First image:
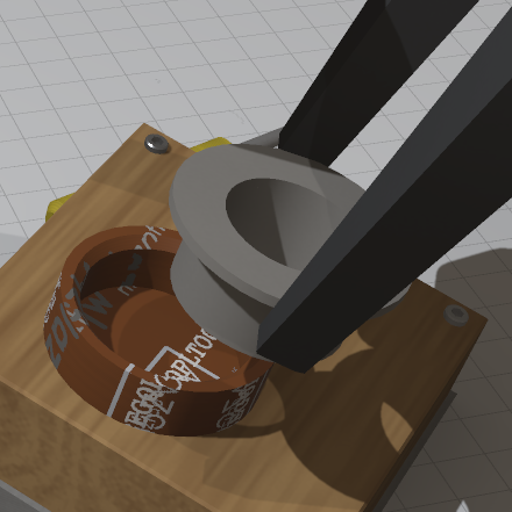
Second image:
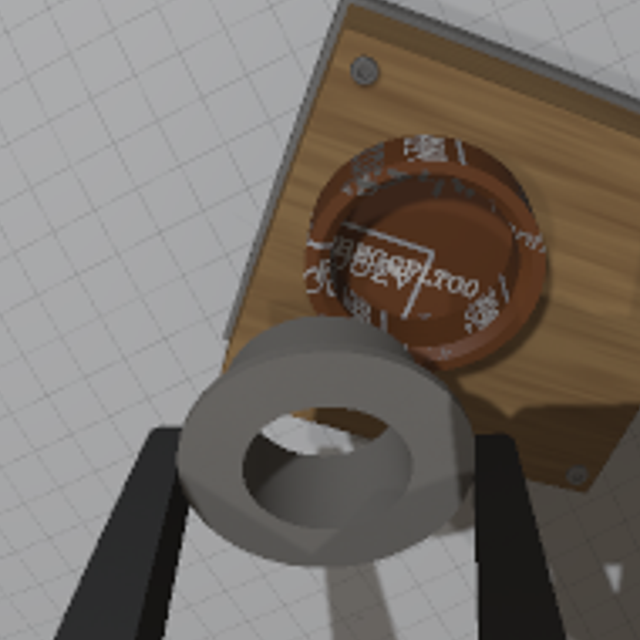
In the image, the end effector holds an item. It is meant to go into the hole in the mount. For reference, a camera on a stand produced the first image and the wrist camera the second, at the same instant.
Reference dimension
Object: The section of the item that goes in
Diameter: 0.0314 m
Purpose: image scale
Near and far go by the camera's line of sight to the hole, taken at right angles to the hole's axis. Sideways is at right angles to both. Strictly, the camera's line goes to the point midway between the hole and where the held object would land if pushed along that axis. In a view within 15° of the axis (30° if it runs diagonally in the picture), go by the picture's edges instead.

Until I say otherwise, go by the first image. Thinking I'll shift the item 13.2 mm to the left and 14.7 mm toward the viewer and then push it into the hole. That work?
No. That move goes the wrong way. Tilt the item's back end 4.8 deg toward the viewer, pivoting on its leading end. Shift the item 13.2 mm to the left and 14.7 mm away from the viewer. Then slide it straight in.
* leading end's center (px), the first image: (258, 299)
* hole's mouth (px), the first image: (171, 305)
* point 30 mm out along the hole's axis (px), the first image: (222, 184)
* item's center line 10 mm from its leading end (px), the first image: (279, 255)
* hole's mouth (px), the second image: (425, 272)
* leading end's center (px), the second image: (323, 399)
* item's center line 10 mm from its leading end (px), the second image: (325, 441)
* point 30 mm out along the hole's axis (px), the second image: (435, 373)
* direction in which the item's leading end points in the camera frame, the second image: [-0.14, -0.41, 0.90]
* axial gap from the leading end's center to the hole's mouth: 21.8 mm
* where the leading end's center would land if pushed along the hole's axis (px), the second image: (329, 325)
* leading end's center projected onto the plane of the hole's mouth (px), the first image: (219, 386)
